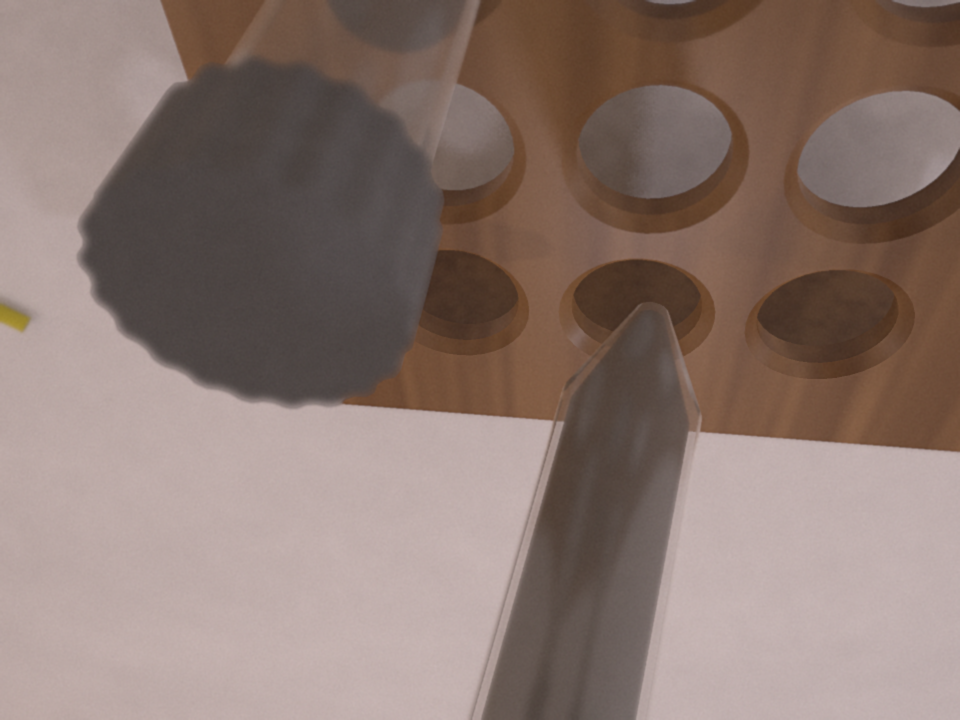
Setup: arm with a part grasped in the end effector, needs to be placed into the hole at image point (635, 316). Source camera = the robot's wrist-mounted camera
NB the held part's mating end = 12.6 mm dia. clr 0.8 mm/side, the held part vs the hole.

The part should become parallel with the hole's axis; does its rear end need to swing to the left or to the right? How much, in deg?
9° right

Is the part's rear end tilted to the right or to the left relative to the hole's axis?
left

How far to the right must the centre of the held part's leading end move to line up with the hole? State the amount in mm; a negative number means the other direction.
-1.7

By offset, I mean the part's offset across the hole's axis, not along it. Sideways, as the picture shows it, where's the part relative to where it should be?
Too far right

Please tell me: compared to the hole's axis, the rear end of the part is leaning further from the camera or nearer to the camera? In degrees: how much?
6° further

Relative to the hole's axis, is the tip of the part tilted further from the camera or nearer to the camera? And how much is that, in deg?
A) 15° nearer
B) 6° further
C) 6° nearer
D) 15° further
C

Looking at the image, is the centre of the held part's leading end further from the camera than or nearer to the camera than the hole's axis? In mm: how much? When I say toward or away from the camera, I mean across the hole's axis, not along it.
8.0 mm nearer

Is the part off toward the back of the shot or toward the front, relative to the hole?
Toward the front

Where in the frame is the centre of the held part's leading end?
(652, 312)

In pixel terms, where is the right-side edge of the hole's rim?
(702, 316)

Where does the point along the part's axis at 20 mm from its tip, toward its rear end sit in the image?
(610, 493)

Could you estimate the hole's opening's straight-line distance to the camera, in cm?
9.5 cm

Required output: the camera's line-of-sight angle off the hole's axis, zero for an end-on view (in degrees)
45

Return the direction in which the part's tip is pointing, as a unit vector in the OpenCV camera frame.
[0.29, -0.79, 0.54]

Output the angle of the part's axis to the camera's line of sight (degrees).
51

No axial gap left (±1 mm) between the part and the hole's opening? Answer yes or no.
no

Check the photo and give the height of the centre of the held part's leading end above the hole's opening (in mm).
7.4

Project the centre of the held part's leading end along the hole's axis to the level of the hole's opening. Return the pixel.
(652, 261)

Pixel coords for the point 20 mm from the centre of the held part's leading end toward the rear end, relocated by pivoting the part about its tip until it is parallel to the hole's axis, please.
(650, 486)
